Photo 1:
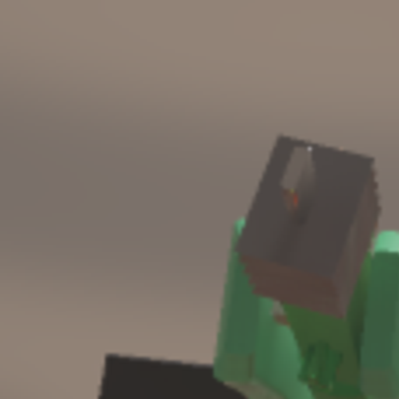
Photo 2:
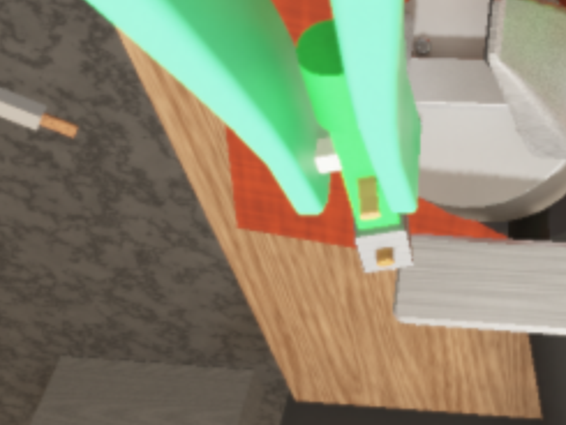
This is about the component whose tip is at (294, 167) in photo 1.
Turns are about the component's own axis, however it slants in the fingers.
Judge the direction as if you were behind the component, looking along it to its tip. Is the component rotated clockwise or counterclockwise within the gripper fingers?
Counterclockwise
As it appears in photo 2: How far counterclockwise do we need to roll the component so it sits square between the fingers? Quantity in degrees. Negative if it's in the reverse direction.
-10
